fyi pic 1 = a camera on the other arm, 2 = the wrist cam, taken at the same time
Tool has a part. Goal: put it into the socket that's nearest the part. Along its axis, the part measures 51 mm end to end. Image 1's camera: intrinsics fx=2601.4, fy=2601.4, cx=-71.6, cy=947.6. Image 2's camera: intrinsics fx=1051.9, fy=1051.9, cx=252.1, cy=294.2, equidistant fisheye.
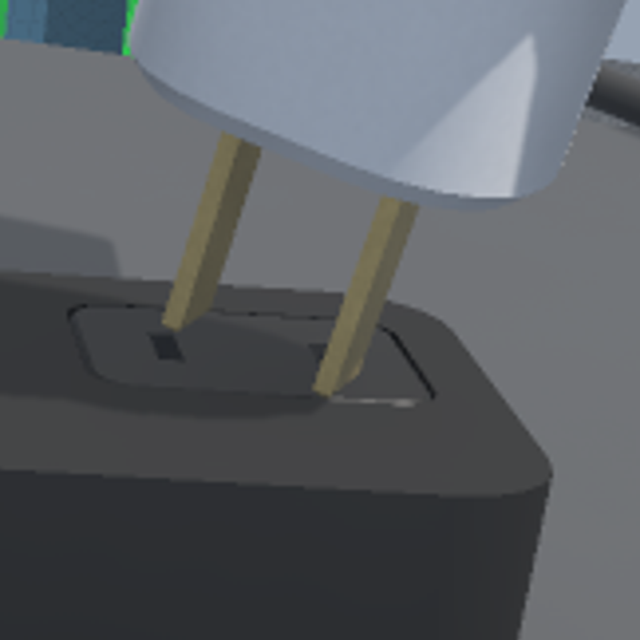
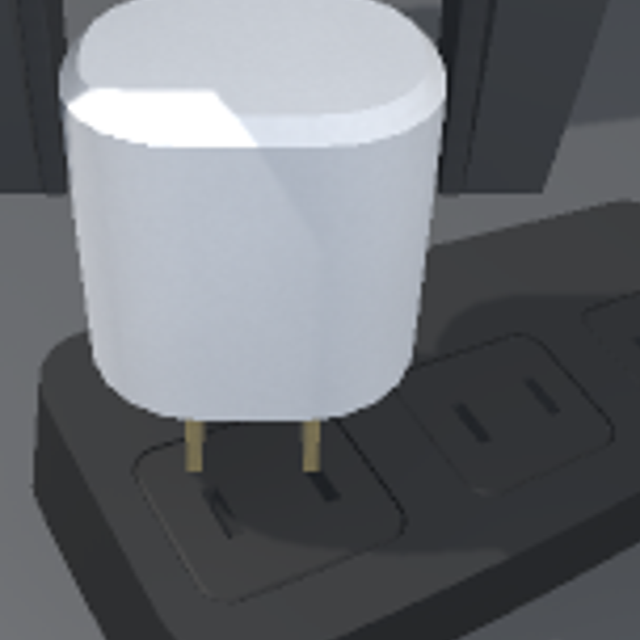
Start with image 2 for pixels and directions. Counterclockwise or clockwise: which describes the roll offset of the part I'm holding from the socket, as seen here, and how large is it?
Clockwise, 30°.

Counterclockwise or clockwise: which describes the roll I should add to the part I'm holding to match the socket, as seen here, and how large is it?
Counterclockwise, 30°.

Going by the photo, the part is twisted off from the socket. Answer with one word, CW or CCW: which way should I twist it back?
CCW

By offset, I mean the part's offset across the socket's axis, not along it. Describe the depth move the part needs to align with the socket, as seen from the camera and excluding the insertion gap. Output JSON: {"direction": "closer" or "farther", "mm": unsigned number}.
{"direction": "closer", "mm": 3.7}

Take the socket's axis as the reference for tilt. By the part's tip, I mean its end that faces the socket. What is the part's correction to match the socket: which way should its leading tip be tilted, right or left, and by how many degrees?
Left, 11 degrees

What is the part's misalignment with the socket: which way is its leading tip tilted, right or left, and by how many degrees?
Right, 11 degrees

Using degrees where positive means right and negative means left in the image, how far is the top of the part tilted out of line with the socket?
-11°

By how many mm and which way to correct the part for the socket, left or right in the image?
3.5 mm right
